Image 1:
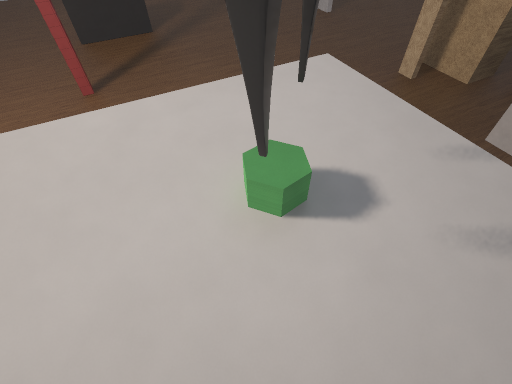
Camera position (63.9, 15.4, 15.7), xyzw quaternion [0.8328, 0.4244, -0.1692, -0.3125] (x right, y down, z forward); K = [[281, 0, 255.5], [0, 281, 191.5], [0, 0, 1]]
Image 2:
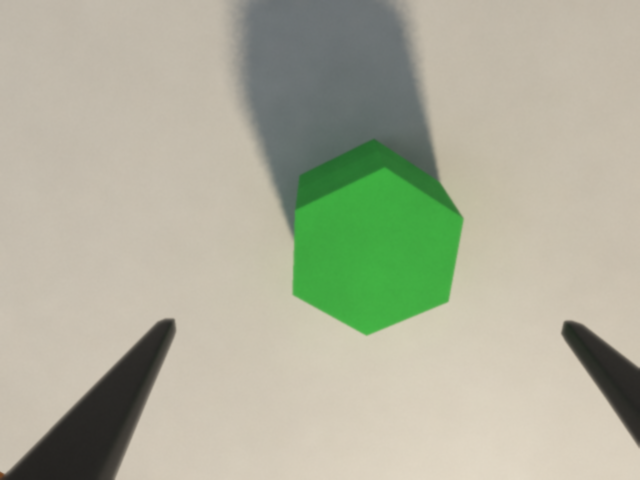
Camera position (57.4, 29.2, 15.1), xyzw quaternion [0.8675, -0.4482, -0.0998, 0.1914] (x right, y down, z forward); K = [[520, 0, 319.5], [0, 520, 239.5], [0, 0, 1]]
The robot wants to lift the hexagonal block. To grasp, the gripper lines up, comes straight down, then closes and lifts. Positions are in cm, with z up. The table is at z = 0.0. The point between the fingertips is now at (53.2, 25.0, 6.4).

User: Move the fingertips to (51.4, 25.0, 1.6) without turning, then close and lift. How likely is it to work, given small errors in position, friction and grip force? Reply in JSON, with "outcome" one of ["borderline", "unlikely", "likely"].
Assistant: {"outcome": "borderline"}
